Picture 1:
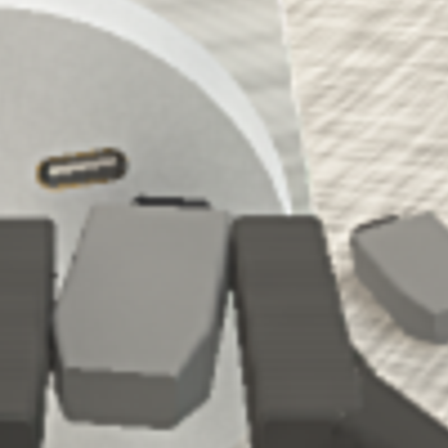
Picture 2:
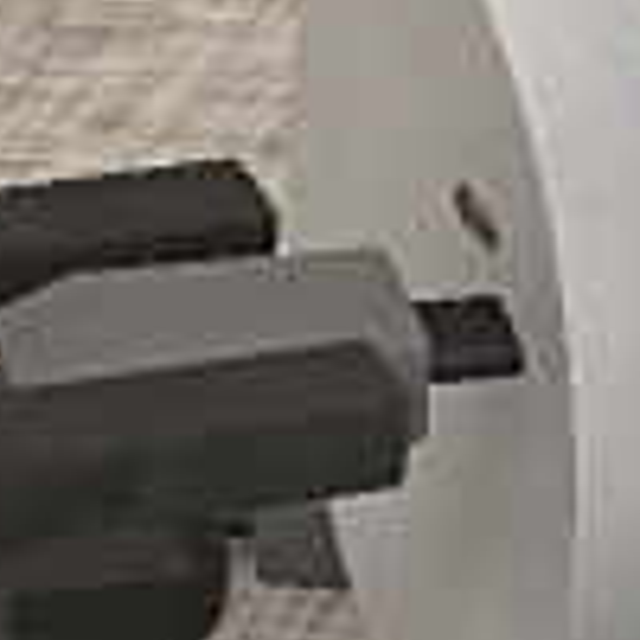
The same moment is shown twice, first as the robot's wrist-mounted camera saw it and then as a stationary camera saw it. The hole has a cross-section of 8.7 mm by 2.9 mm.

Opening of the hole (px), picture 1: (81, 169)
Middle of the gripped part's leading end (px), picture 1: (171, 207)
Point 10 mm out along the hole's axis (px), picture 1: (73, 214)
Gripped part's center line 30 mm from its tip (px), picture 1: (127, 370)
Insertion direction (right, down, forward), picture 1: [0.05, -0.47, 0.88]
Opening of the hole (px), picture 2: (477, 218)
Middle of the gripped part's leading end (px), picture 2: (510, 334)
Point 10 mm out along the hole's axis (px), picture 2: (335, 235)
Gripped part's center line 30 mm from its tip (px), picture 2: (64, 376)
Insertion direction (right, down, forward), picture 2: [0.94, -0.12, 0.31]
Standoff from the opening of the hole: 1 mm
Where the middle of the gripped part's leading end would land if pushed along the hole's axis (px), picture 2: (517, 333)
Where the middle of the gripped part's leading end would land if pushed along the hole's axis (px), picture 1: (171, 205)
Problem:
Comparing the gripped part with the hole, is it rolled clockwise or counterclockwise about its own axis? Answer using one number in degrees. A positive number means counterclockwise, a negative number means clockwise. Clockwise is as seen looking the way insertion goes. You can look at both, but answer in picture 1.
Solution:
-11
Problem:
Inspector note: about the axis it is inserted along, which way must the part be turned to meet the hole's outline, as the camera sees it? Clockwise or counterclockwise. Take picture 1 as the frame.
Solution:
counterclockwise
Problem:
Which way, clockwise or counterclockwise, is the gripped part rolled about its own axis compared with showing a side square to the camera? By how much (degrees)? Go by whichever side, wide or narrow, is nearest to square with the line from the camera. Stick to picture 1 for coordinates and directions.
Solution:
Counterclockwise, 13 degrees
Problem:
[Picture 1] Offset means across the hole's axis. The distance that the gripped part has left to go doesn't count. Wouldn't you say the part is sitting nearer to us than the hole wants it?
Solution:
No
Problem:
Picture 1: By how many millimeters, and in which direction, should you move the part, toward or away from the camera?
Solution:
3 mm toward the camera
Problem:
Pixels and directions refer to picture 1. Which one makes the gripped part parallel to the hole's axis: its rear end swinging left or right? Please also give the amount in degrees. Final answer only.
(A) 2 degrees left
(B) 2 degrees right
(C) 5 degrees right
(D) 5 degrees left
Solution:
C
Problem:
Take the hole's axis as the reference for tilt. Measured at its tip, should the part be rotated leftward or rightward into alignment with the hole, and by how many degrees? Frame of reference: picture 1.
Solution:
Leftward, 5°
